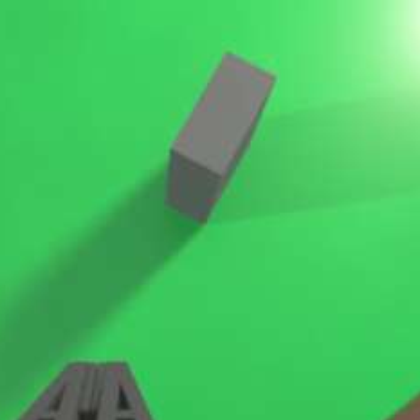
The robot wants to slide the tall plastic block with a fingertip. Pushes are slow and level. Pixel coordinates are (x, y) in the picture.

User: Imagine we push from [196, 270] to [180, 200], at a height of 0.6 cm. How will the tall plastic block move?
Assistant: It slides, and turns clockwise by about 15° (seen from above).
